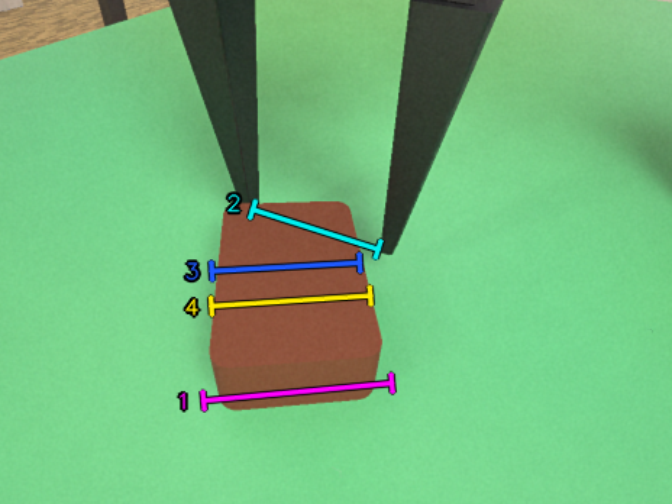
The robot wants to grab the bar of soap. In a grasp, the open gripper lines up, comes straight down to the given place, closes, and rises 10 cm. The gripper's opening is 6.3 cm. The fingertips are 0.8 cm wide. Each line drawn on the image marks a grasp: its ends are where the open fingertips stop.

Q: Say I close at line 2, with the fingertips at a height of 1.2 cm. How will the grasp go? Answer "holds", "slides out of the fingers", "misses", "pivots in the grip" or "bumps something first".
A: slides out of the fingers
